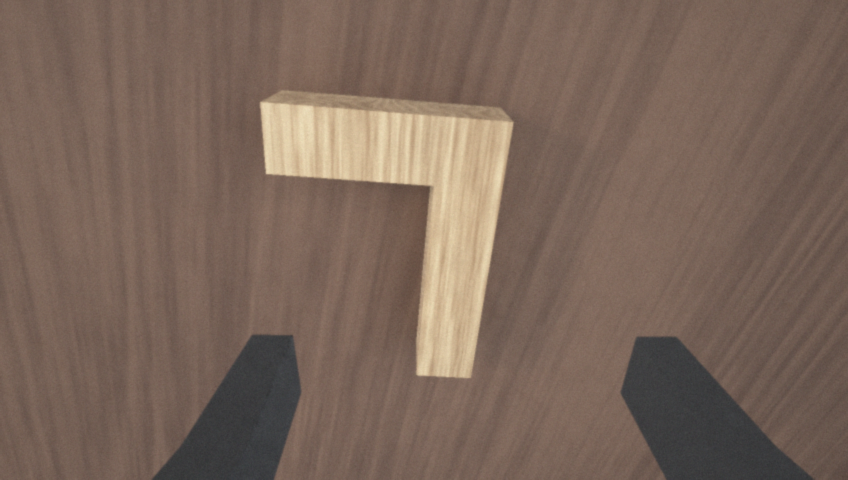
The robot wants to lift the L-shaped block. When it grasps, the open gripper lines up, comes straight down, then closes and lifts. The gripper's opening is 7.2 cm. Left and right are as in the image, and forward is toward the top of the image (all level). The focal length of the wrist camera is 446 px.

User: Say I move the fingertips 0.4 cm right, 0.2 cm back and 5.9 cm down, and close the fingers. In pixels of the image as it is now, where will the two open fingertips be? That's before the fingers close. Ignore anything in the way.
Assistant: [354, 245] and [567, 247]

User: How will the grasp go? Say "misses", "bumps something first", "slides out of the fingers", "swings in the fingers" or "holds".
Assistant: misses

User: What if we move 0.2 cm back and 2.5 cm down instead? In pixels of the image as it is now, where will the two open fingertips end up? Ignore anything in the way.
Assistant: [321, 304] and [588, 306]

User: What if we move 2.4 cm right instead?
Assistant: [410, 364] and [738, 365]

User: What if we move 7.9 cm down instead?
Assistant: [349, 217] and [540, 218]

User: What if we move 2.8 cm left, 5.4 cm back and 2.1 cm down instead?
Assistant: [247, 450] and [477, 451]
